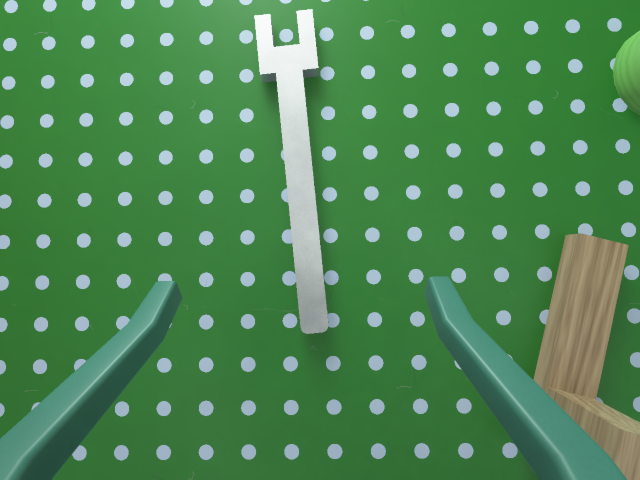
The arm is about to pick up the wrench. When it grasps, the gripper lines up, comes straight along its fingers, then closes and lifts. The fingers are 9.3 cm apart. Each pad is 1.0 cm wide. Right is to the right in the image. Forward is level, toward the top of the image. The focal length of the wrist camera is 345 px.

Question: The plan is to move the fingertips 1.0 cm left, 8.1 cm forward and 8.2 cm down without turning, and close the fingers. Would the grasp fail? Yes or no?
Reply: No
